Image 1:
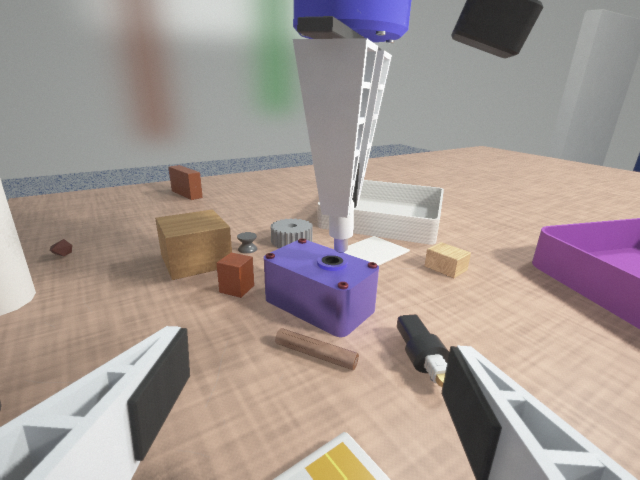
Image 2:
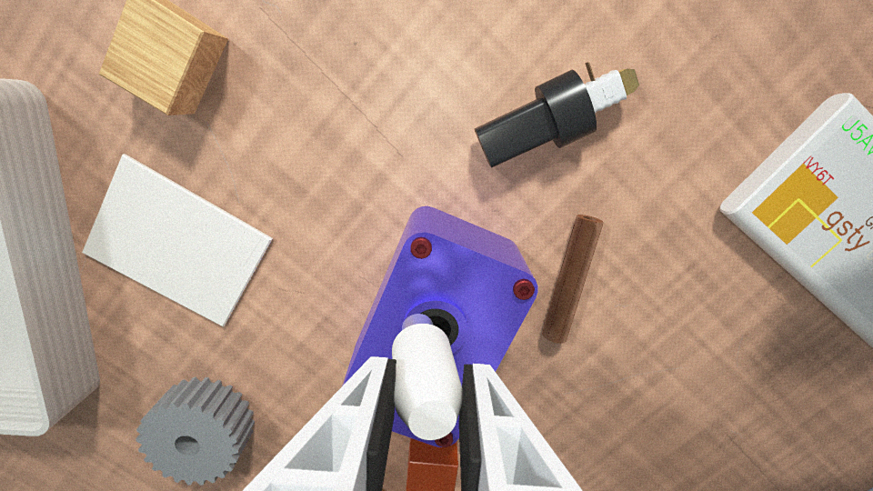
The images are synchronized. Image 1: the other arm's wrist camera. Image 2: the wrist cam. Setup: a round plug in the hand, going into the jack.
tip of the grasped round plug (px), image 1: [340, 250]
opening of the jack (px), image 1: [332, 260]
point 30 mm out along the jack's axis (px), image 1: [333, 221]
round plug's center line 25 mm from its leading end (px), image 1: [341, 219]
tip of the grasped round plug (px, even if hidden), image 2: [417, 325]
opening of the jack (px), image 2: [435, 329]
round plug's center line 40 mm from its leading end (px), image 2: [430, 409]
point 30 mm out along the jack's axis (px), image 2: [435, 384]
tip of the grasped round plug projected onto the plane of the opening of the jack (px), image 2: [417, 316]
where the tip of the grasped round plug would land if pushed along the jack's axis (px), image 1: [340, 257]
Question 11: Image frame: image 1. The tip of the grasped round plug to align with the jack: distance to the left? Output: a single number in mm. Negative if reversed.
+5.9
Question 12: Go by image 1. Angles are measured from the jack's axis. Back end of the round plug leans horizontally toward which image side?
Left
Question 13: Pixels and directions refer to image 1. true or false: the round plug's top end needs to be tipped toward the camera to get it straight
false
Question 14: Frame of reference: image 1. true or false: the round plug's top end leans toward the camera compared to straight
true
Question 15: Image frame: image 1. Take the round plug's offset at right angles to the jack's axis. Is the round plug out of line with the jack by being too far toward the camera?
No
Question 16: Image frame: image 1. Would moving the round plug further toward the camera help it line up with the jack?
Yes
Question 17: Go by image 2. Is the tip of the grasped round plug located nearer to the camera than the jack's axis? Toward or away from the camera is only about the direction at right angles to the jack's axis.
yes
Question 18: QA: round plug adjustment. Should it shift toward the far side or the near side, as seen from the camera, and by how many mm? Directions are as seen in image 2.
Far side, 4.6 mm
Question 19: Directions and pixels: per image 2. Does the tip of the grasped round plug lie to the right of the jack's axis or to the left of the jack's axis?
left
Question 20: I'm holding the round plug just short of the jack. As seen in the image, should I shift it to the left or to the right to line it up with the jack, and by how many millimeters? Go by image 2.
To the right, 5.9 mm
